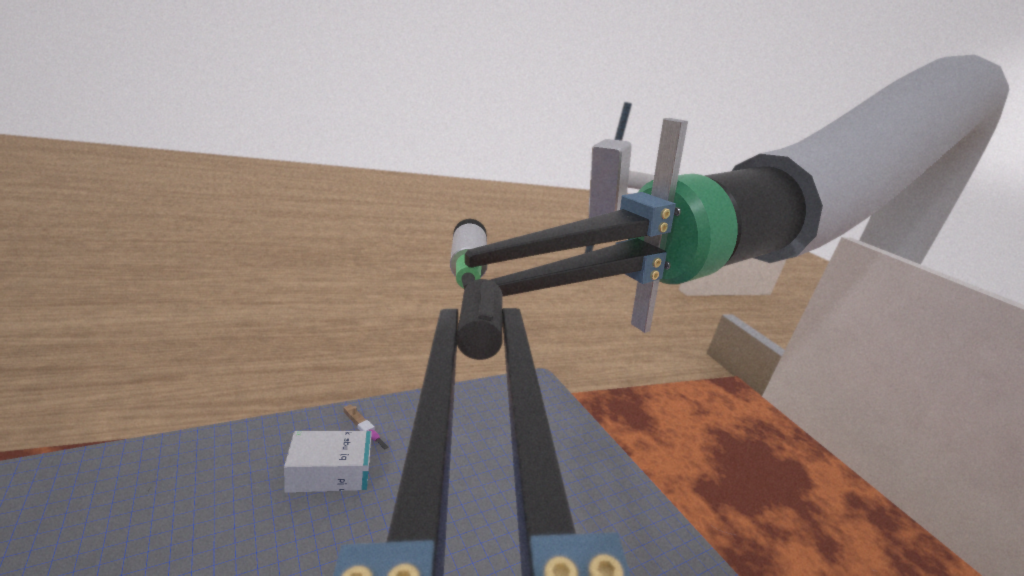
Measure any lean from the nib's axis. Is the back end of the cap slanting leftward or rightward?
It slants leftward.

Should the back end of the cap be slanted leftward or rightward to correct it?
It should be slanted rightward.

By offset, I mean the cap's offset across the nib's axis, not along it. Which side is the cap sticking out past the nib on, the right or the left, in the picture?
right

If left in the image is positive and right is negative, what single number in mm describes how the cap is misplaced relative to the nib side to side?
-7 mm

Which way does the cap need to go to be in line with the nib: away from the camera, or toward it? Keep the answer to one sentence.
It needs to go away from the camera.

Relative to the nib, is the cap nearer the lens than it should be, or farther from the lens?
Nearer

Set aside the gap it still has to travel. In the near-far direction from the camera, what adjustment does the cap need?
Move it farther from the camera.
